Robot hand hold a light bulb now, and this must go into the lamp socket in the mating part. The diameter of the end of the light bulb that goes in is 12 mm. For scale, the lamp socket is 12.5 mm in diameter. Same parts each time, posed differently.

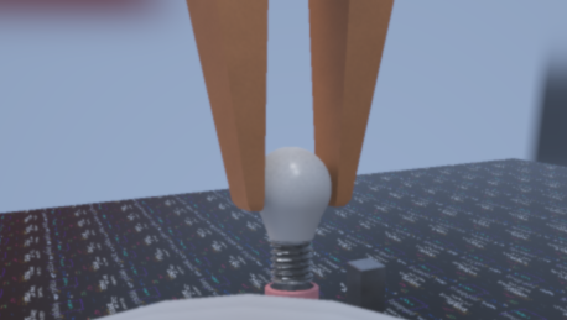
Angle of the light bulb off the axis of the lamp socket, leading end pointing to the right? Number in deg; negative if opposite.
0

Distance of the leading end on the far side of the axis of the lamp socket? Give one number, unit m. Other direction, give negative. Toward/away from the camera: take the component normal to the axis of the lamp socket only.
0.0000

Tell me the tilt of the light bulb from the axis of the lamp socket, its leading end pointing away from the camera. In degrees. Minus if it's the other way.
0
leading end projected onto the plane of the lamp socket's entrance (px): [292, 285]

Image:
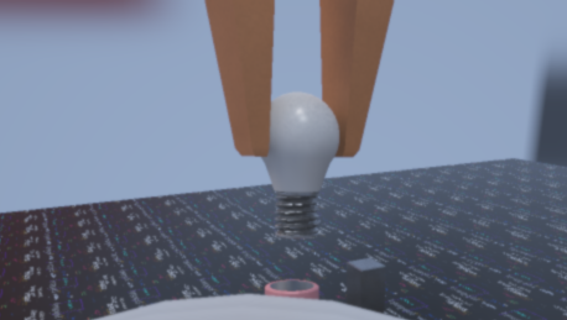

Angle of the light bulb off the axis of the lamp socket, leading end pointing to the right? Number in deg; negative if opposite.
-1

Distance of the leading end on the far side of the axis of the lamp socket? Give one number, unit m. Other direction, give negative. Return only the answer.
-0.0033

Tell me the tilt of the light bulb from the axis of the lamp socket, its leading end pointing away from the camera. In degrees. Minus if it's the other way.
+1
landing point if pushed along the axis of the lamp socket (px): [297, 288]

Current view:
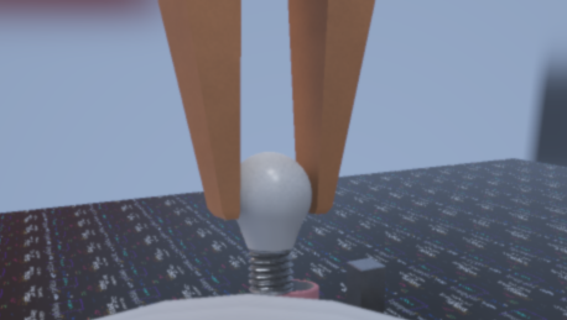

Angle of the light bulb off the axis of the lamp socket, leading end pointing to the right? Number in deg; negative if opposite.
0

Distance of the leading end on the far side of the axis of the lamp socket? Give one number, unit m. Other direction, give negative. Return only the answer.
-0.0061

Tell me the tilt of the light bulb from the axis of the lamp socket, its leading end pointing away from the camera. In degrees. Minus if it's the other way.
+1
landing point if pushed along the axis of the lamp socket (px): [271, 291]

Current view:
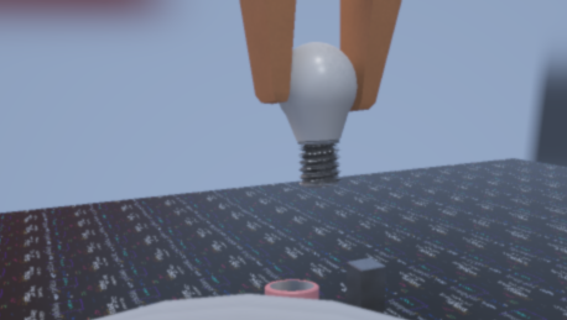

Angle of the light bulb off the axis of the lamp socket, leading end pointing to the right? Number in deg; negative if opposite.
+3

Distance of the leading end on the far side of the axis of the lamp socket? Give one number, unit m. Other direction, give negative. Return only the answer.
+0.0056

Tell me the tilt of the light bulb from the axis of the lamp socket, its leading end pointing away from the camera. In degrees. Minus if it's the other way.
+2
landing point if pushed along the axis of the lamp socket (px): [320, 281]

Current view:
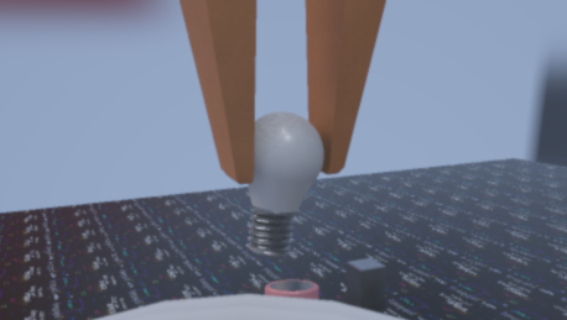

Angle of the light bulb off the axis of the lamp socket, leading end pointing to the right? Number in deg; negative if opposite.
-9

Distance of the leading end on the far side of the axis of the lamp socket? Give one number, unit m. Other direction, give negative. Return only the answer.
-0.0018

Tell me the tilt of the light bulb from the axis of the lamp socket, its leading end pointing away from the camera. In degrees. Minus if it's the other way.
+5
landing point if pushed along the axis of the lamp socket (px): [269, 287]

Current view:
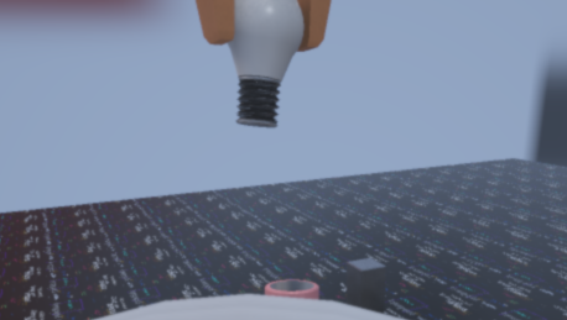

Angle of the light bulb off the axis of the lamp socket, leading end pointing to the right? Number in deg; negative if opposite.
-5

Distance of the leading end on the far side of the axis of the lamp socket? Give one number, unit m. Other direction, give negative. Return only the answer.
+0.0101

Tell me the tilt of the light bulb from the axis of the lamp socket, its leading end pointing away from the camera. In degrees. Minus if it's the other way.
-3
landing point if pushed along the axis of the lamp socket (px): [260, 277]

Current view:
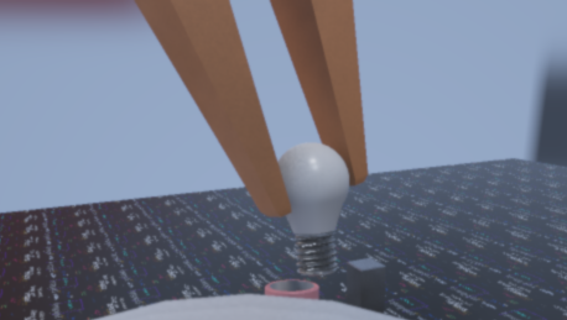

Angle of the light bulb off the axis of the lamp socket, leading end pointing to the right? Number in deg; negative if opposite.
+4

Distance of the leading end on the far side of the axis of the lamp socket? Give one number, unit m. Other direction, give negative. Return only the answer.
+0.0068

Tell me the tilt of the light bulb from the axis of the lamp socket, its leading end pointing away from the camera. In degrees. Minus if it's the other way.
+1
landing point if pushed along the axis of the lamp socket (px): [317, 280]
